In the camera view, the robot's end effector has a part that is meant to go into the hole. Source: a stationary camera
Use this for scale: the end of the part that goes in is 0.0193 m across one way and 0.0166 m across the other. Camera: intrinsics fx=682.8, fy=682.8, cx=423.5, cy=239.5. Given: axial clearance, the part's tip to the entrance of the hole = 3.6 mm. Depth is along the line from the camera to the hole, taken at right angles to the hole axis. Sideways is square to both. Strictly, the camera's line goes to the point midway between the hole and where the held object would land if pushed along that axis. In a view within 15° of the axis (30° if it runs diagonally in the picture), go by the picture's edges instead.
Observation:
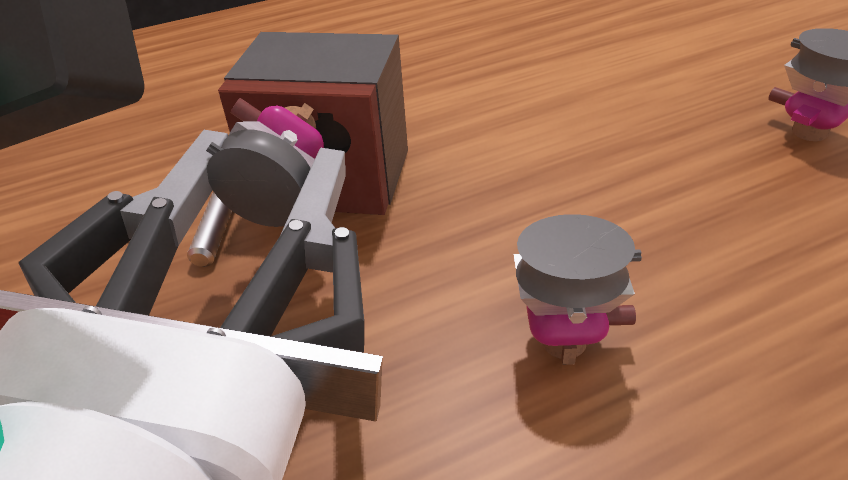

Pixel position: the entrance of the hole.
(329, 138)
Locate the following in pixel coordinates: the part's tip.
(297, 123)
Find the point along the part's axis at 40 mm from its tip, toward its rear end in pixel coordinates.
(262, 177)
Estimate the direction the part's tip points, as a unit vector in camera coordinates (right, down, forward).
[0.17, -0.63, 0.76]
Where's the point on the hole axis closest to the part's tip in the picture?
(326, 142)
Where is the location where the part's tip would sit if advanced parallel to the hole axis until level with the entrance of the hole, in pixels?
(299, 118)
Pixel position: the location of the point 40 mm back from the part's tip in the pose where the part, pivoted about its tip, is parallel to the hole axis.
(264, 180)
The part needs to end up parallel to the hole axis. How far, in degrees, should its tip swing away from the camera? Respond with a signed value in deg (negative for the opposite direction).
-1
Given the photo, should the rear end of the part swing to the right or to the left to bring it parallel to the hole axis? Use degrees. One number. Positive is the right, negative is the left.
+1
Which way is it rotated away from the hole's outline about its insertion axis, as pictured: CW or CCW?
CW
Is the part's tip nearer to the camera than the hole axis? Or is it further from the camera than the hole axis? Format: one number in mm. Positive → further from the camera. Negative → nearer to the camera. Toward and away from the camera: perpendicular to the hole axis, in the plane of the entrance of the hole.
-1.5
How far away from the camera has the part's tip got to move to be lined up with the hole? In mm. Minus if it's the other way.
+1.5
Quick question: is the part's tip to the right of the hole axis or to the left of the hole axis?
left
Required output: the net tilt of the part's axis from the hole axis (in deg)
2°
